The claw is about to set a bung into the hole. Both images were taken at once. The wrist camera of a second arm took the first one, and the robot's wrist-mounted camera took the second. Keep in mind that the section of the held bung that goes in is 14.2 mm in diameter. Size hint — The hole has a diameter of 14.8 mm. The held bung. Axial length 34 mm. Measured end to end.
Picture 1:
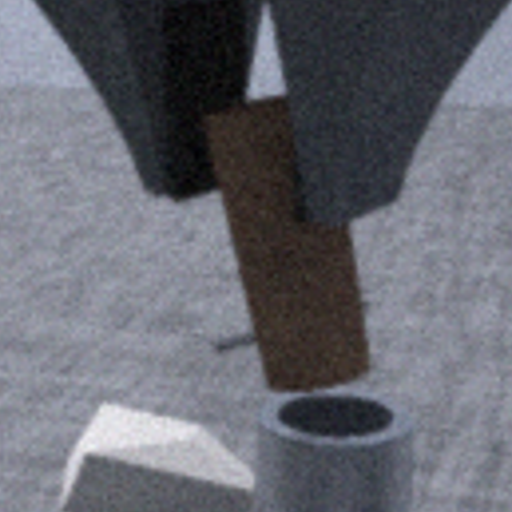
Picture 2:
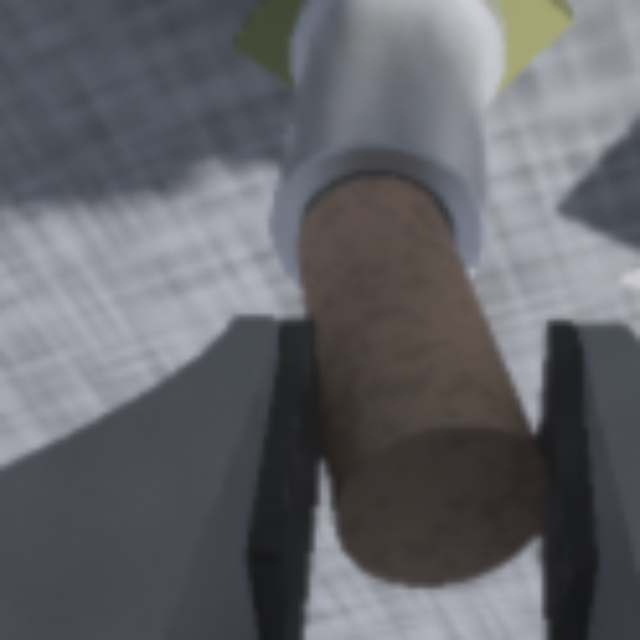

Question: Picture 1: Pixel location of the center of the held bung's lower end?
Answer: (318,375)

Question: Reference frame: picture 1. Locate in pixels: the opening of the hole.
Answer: (335,414)

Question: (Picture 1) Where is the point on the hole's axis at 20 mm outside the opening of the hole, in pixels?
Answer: (339,262)

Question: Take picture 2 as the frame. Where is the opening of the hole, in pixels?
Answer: (377,236)

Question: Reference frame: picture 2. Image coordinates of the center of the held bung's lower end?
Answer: (371,242)

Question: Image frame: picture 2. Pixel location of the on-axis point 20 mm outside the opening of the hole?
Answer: (362,381)

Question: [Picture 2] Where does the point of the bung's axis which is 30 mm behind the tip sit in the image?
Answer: (434,472)

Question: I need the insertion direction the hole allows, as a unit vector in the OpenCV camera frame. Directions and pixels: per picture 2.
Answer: [-0.03, -0.75, 0.66]

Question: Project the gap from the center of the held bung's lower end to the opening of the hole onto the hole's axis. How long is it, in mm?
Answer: 6.6 mm

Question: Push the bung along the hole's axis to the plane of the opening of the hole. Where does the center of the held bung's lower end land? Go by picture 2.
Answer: (376,200)

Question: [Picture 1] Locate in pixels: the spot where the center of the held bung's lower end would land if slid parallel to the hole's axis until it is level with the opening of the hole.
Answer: (317,424)

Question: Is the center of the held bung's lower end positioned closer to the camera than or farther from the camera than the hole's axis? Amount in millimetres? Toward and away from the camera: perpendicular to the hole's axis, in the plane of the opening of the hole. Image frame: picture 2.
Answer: closer, 4.0 mm

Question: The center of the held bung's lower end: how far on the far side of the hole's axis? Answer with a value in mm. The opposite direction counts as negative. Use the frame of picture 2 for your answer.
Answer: -4.0

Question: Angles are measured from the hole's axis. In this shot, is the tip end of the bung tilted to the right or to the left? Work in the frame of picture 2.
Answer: It's tilted to the left.

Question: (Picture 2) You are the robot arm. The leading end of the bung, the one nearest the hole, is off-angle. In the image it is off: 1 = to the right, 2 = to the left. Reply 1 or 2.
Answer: 2

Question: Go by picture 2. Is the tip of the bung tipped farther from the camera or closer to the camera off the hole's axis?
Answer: farther

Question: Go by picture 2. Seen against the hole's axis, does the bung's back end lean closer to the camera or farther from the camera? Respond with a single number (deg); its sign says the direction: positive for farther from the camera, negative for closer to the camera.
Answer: -5

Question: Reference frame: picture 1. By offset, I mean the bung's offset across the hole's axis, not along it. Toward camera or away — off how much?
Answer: 3.4 mm toward the camera.

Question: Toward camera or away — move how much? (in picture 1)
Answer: 3.4 mm away from the camera.

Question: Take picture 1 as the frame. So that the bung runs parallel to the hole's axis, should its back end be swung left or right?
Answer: right
